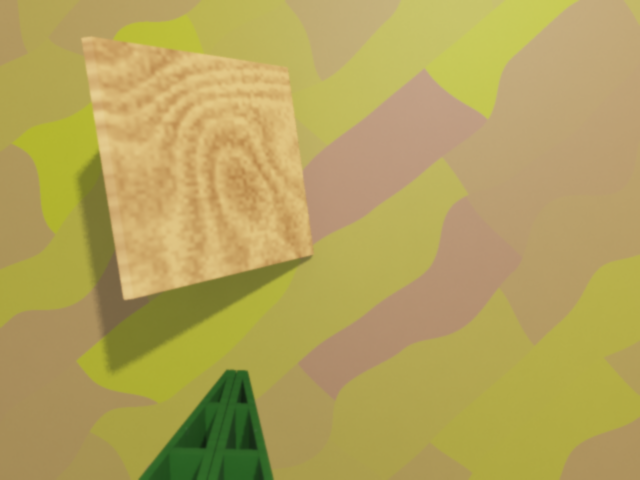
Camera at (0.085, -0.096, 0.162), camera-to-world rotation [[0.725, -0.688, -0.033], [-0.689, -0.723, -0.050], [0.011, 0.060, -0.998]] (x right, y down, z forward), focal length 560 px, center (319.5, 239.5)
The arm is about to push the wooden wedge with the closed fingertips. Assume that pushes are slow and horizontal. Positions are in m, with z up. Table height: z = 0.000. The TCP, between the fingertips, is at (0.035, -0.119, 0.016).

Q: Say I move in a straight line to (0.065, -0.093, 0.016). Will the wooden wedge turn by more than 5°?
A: Yes.

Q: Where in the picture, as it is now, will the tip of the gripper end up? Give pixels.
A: (249, 250)
